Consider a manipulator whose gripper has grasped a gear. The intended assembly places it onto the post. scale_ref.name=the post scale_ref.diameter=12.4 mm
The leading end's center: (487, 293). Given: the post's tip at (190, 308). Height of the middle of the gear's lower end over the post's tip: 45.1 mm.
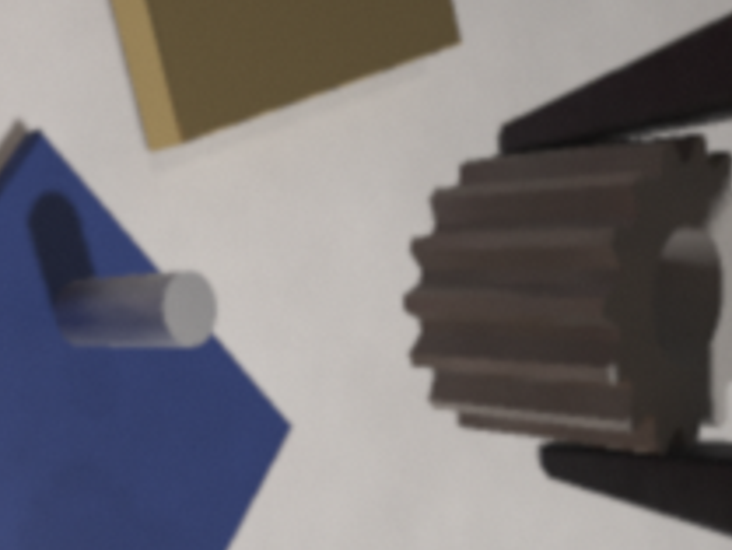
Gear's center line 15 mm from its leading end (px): (681, 295)
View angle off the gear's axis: 65°
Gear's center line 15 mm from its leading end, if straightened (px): (681, 284)
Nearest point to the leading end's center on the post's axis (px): (545, 293)
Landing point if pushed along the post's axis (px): (138, 308)
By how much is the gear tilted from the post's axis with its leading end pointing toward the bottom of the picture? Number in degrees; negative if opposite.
-4
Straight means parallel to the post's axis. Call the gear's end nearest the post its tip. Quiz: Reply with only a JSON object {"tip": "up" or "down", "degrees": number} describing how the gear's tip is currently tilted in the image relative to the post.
{"tip": "up", "degrees": 4}
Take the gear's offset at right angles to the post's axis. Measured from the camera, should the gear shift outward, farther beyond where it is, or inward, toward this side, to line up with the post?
Outward
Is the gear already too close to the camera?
Yes
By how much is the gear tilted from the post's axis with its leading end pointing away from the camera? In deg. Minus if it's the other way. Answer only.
0
